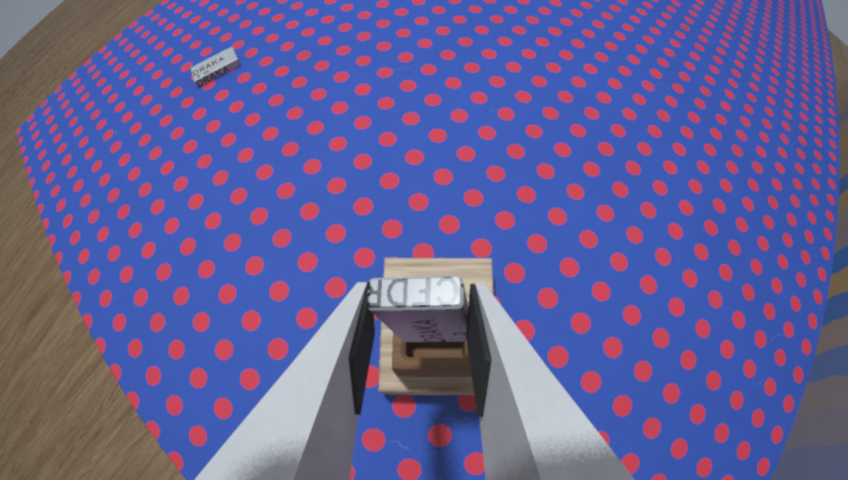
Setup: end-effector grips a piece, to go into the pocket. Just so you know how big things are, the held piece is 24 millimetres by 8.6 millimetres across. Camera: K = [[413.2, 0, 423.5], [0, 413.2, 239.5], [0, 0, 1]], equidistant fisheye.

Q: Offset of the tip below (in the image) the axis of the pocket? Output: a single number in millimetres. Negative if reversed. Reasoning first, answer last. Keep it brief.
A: Tip at (436, 330), pocket at (435, 345)
Gap along the axis ≈ 30.3 mm
Pushed straight in, it lands at (434, 345)
Its miss has a component of 0.2 px up in the image
Scale that way ≈ 2.37 px/mm
Offset = 0.2 / 2.37 = 0.1 mm
So: -0.1
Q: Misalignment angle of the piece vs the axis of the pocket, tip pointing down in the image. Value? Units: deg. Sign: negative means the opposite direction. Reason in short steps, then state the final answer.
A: Tip at (436, 330)
30 mm back along its center line: (422, 306)
If it were straight, that would be at (438, 306)
The difference has a component of 0.5 px up in the image
At about 3.53 px/mm, that's 0.5 / 3.53 = 0.1 mm
Its tail end leans asin(0.1 / 30) = 0° that way
So: 0
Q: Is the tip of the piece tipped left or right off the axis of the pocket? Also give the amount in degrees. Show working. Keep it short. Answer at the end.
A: Tip at (436, 330)
30 mm back along its center line: (422, 306)
If it were straight, that would be at (438, 306)
The difference has a component of 16.3 px left
At about 3.68 px/mm, that's 16.3 / 3.68 = 4.4 mm
Its tail end leans asin(4.4 / 30) = 8° that way, so its tip points right
So: 8° right
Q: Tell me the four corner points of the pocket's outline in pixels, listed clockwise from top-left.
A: (405, 334), (465, 334), (465, 357), (404, 356)
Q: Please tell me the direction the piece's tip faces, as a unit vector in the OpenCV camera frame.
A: [0.15, 0.42, 0.89]
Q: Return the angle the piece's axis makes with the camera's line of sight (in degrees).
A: 14
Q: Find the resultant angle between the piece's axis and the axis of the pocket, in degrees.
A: 8
